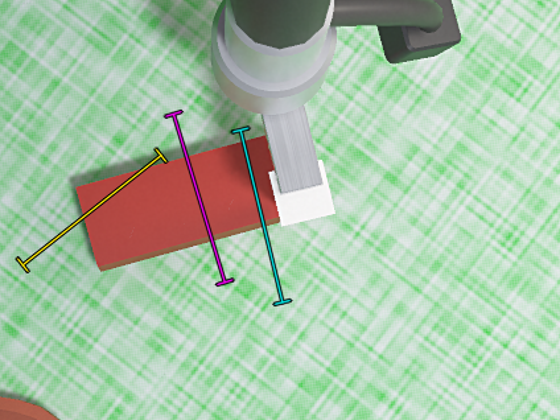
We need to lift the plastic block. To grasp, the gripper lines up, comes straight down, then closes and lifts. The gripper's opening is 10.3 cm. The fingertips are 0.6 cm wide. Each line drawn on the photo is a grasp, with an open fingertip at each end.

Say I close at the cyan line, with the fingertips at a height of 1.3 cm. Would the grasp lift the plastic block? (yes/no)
yes
